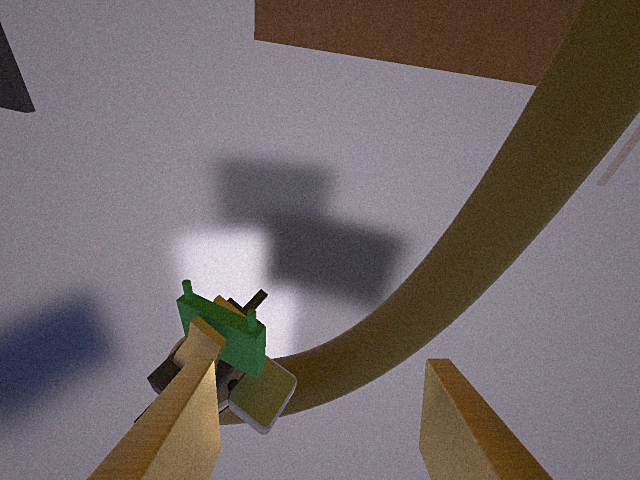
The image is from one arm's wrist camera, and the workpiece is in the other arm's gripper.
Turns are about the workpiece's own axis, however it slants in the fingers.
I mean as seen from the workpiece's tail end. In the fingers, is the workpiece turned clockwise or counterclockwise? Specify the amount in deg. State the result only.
6° clockwise

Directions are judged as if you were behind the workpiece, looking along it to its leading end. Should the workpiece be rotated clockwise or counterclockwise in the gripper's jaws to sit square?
Counterclockwise

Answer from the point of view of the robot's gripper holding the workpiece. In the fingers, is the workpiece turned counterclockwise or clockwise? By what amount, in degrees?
6° clockwise

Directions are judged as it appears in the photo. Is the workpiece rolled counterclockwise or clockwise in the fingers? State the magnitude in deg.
6° counterclockwise
